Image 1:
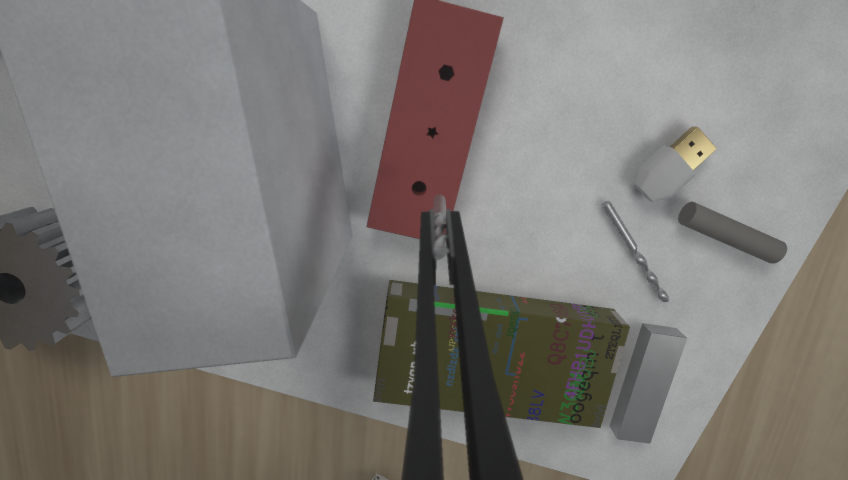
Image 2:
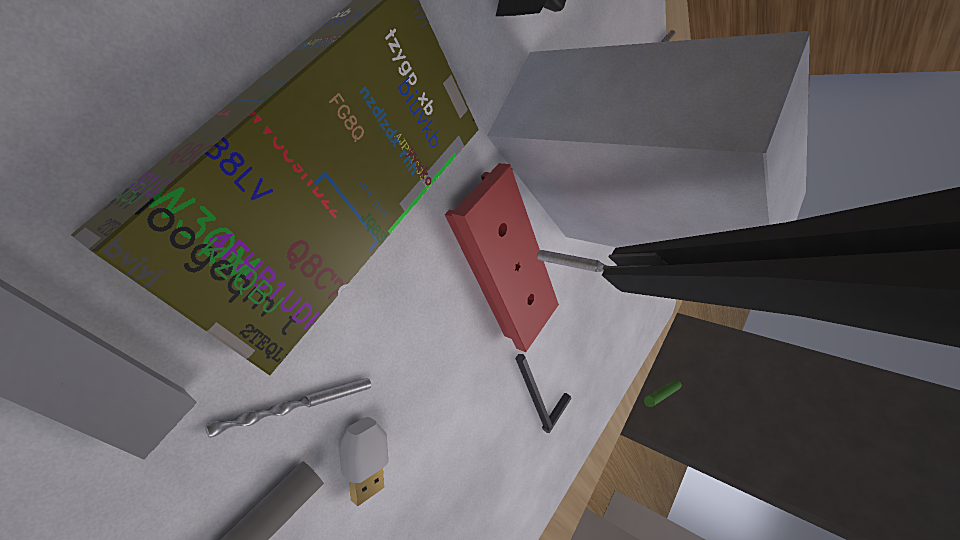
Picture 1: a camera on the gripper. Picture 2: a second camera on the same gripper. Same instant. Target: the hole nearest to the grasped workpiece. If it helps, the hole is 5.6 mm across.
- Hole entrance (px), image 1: [419, 188]
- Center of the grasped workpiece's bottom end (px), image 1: [439, 199]
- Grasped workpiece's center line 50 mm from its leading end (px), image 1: [441, 250]
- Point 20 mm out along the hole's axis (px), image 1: [419, 199]
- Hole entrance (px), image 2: [502, 229]
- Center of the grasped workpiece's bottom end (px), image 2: [539, 254]
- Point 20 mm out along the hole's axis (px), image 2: [545, 239]
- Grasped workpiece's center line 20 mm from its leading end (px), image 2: [589, 264]
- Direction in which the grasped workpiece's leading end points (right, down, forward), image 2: [-0.75, -0.18, 0.63]
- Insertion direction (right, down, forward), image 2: [-0.75, -0.22, 0.62]
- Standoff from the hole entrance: 21 mm
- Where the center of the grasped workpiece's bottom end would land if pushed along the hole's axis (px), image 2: [494, 244]
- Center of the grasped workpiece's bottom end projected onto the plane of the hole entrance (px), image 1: [437, 188]
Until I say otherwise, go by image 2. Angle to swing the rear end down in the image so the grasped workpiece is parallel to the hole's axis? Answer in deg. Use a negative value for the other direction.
2.2
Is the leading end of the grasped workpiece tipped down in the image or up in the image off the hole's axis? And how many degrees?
Down, 2.2°
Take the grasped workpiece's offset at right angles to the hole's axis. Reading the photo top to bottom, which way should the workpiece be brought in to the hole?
Toward the top
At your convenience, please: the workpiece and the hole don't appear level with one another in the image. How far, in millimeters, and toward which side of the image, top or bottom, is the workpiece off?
Toward the bottom, 6 mm
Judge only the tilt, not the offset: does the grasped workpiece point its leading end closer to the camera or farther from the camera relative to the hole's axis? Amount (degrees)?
Farther, 0.8°
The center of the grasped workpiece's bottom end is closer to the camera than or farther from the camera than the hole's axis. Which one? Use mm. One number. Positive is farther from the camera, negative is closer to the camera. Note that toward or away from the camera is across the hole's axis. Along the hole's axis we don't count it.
-3
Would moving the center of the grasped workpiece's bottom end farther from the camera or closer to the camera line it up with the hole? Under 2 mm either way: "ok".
Farther
